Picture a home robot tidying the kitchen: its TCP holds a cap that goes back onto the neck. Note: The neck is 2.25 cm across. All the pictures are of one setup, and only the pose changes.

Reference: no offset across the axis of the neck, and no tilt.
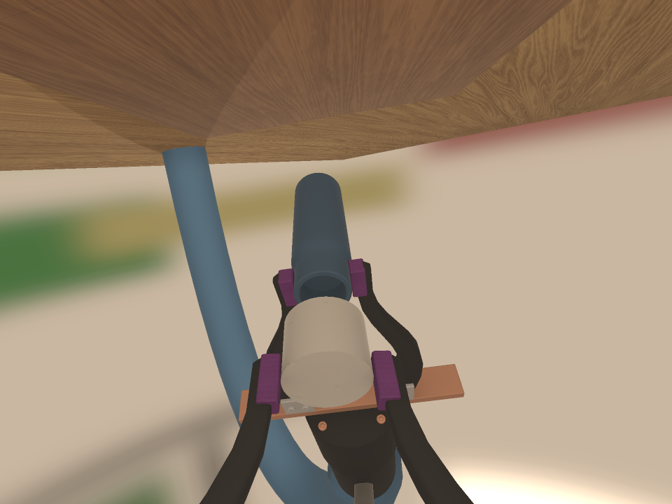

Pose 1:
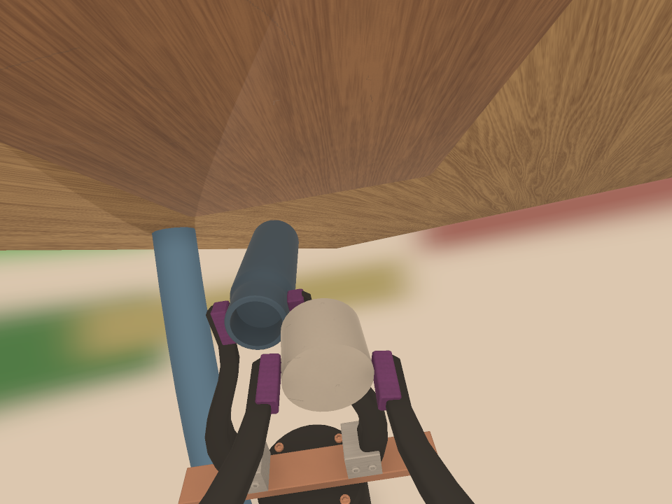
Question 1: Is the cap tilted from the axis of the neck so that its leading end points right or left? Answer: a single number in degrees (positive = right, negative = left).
-5
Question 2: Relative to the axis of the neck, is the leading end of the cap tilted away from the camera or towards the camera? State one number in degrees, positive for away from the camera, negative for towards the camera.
-6
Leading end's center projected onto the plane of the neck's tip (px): [320, 327]

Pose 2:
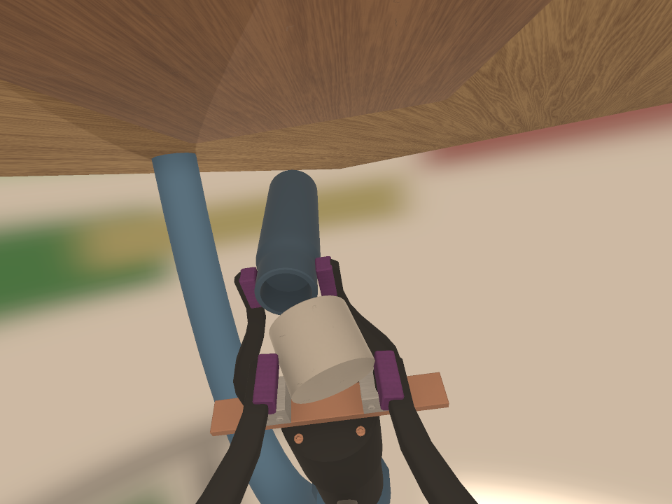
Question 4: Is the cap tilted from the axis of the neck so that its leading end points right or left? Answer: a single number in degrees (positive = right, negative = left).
-22
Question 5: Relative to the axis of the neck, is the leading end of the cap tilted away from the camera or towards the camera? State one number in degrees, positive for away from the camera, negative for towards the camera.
-17
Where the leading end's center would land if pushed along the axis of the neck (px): [308, 300]

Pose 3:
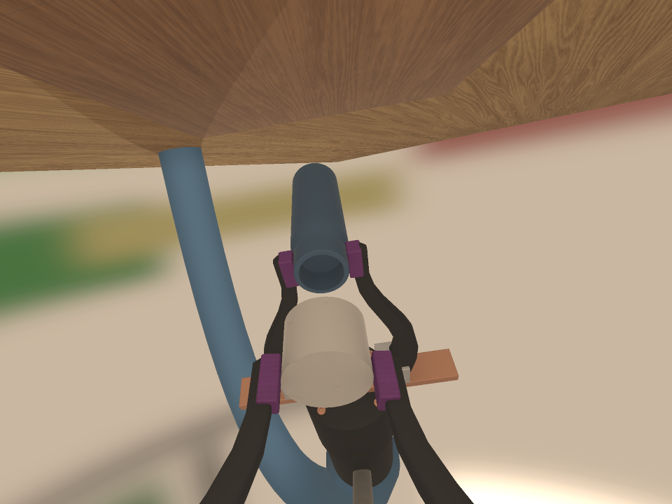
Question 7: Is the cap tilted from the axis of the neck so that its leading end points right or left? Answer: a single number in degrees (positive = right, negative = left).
+1
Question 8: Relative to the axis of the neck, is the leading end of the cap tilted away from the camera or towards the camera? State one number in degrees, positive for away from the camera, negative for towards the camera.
-1
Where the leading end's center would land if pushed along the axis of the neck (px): [321, 278]

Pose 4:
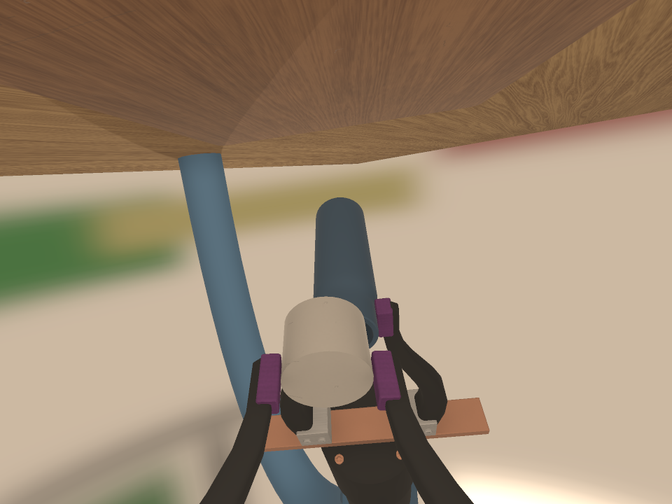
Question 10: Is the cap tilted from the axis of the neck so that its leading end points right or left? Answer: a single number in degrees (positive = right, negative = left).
-2
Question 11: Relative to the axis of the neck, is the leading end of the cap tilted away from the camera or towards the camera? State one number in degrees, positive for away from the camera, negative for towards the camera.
0
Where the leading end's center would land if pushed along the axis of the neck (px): [324, 324]
